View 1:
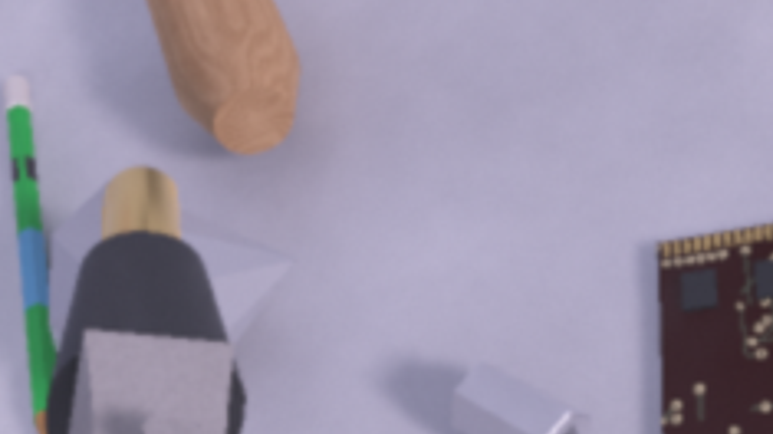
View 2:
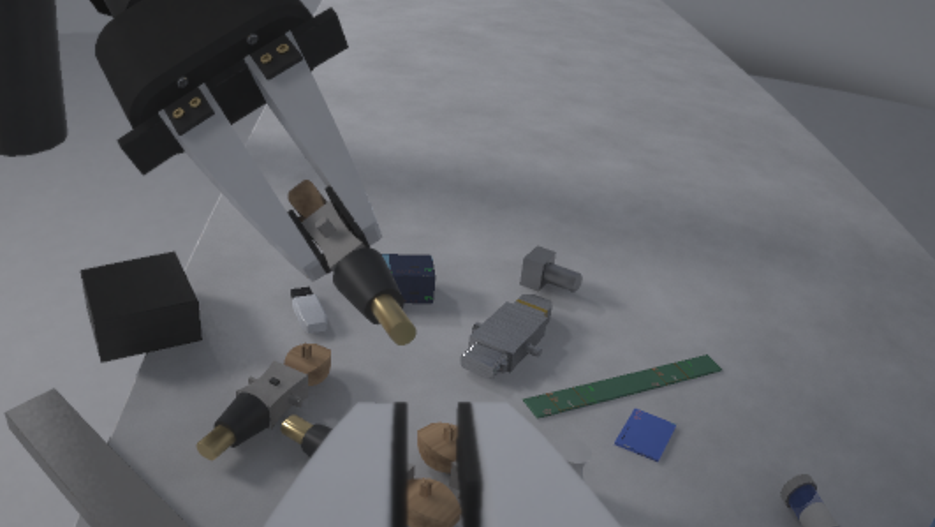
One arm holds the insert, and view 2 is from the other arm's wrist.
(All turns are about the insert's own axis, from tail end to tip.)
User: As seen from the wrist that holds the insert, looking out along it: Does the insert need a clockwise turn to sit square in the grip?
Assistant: No
